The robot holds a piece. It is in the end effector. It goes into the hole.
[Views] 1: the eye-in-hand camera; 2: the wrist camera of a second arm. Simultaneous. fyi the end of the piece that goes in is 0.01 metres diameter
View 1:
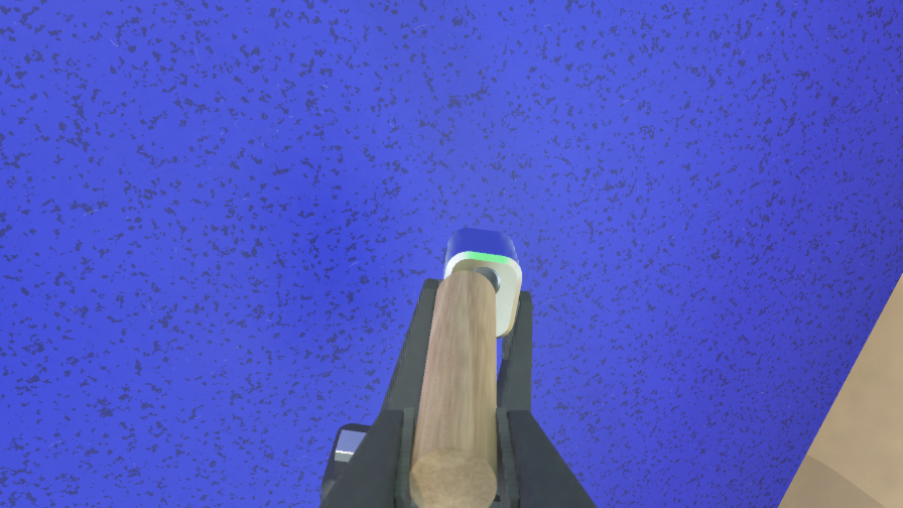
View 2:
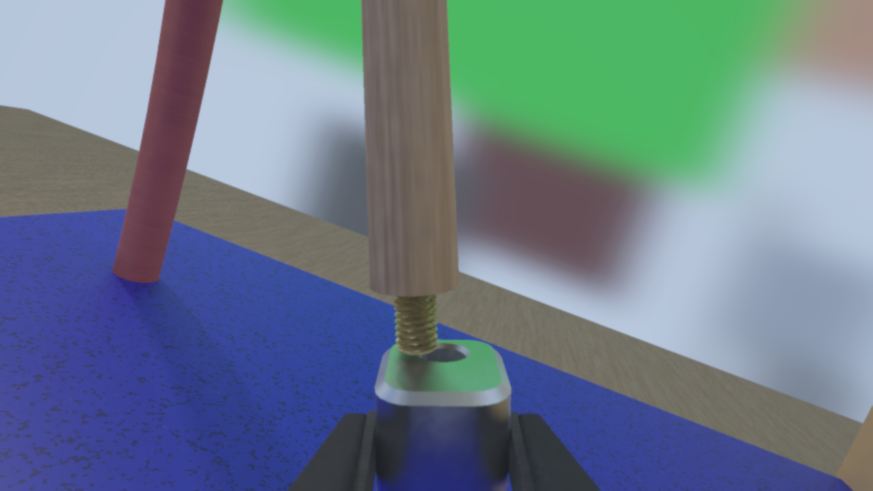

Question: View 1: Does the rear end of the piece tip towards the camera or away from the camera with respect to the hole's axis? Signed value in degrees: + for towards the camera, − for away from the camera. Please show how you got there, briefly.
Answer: If it were straight, the piece would be seen about 21° from end-on
It's seen about 20° from end-on
Its rear end leans 21 - 20 = 1° towards the camera, so its tip points away from the camera
Answer: 1
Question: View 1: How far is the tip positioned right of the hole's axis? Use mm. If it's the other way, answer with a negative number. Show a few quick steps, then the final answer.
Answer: Tip at (467, 283), hole at (483, 282)
Gap along the axis ≈ 1.3 mm
Pushed straight in, it lands at (467, 282)
Its miss has a component of 16.6 px left
Scale that way ≈ 2.72 px/mm
Offset = 16.6 / 2.72 = 6.1 mm
Answer: -6.1
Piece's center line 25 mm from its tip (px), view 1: (465, 309)
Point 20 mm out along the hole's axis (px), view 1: (485, 304)
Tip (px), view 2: (417, 348)
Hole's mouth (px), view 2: (443, 352)
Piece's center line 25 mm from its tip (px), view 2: (413, 242)
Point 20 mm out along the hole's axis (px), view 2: (443, 269)
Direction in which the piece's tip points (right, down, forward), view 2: [0.03, 0.98, 0.18]
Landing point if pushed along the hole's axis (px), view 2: (417, 353)
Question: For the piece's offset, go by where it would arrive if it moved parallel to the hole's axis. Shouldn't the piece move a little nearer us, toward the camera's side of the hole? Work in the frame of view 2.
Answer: No
